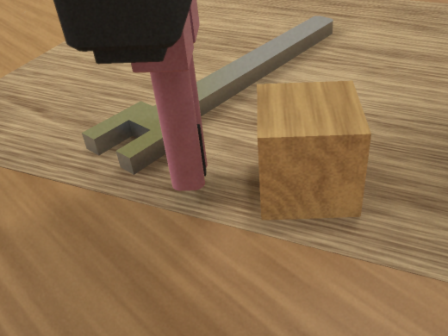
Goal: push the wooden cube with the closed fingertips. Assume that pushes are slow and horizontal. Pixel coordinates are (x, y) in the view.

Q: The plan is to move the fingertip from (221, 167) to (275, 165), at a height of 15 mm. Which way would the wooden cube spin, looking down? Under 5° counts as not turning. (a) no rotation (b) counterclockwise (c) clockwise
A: a

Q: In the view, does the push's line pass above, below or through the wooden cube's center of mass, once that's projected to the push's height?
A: Through it

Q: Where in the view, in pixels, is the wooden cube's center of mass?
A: (307, 149)
